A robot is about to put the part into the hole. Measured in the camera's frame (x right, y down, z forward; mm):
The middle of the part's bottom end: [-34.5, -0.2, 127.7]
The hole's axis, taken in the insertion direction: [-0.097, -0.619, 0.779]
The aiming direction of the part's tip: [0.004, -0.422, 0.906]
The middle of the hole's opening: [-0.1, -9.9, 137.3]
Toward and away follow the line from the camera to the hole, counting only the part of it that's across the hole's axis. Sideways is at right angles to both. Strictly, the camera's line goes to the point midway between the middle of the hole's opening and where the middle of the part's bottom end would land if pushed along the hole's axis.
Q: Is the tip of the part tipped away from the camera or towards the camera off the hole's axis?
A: away
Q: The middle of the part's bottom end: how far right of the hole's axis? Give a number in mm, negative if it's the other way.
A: -35.3
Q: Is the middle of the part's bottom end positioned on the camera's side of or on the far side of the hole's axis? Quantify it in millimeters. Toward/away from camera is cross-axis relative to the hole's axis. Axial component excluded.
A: far side, 4.8 mm
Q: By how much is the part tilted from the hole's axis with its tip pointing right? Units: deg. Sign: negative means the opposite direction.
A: 6.8
